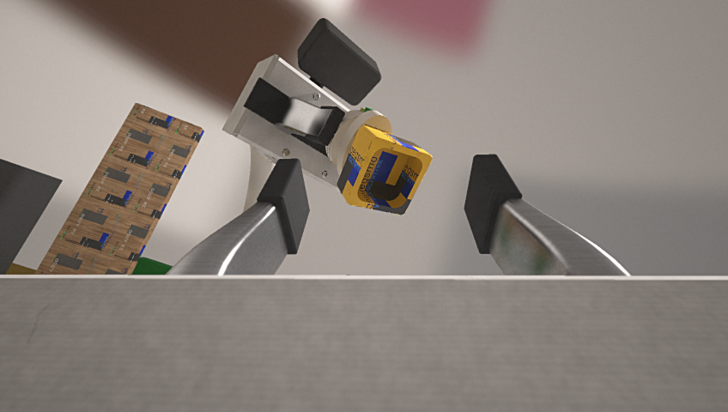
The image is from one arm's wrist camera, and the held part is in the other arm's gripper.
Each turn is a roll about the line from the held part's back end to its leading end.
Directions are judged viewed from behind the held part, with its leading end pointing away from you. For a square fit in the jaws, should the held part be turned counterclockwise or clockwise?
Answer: Counterclockwise
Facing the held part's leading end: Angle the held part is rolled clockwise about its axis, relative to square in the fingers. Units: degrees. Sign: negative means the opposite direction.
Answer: -15
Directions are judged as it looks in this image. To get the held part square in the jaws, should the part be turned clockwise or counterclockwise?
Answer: Clockwise
